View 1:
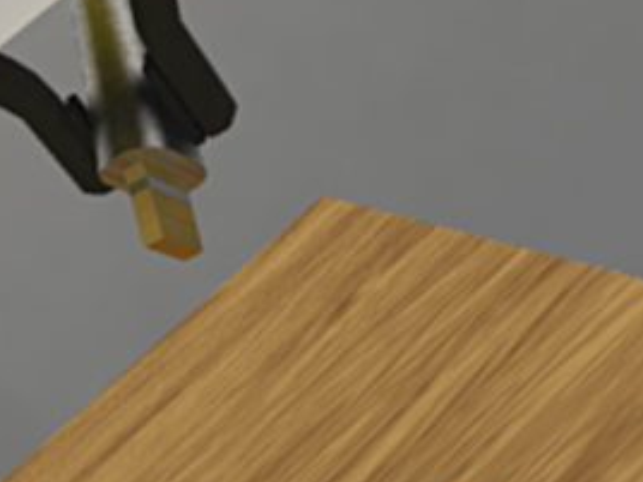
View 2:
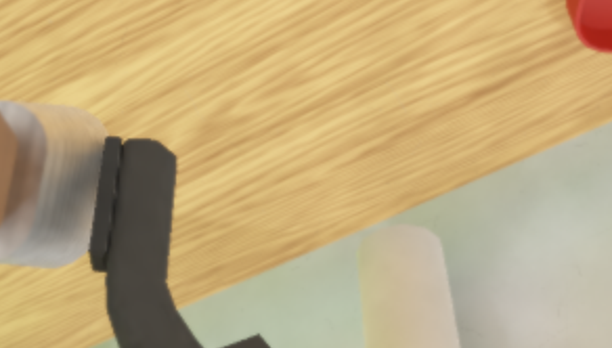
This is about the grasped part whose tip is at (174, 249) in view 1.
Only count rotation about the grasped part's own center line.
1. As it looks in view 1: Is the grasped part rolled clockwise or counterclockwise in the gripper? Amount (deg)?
Counterclockwise, 7°
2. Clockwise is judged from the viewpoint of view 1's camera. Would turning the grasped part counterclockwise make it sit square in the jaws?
No
